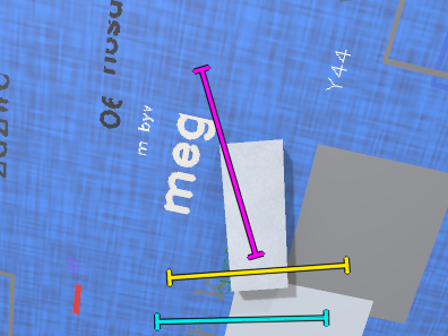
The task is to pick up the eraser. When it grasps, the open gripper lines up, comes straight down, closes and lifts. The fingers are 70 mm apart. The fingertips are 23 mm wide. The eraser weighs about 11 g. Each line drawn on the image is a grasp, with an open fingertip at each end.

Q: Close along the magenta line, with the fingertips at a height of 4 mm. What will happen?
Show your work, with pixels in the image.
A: Open fingertips: (201, 69) and (255, 255)
Way in: a finger hits the eraser at (286, 253).
Answer: A finger hits the eraser on the way in.
